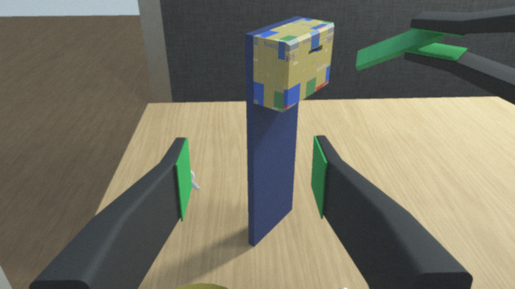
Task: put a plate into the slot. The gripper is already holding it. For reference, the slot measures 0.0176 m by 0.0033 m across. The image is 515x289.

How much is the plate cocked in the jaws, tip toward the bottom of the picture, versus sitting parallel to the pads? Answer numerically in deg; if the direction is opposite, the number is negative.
29

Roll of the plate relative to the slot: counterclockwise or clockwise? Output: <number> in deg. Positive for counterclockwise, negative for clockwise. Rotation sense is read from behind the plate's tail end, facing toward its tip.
19

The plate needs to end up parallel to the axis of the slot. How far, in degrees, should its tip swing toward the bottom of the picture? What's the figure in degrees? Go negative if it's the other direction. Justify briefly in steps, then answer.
Tip at [357, 60]
30 mm back along its center line: [410, 40]
If it were straight, that would be at [409, 71]
The difference has a component of 30.6 px toward the top of the picture
At about 1.93 px/mm, that's 30.6 / 1.93 = 15.9 mm
Its tail end leans asin(15.9 / 30) = 32° that way, so its tip points toward the bottom of the picture
So: -32

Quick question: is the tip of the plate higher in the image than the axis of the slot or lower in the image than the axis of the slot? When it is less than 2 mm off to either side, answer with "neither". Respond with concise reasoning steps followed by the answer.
Tip at [357, 60], slot at [315, 50]
Gap along the axis ≈ 29.2 mm
Pushed straight in, it lands at [313, 51]
Its miss has a component of 1.7 px toward the bottom of the picture
Scale that way ≈ 1.66 px/mm
Offset = 1.7 / 1.66 = 1.0 mm
So: neither

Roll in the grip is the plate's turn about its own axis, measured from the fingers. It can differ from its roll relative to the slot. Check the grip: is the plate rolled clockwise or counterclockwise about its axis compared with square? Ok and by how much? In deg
Counterclockwise, 15°

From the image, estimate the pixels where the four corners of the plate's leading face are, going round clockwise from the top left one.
[357, 50], [359, 54], [357, 70], [355, 66]

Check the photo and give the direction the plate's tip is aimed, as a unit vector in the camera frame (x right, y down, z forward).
[-0.81, 0.24, 0.53]

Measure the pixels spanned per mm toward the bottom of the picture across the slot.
1.7
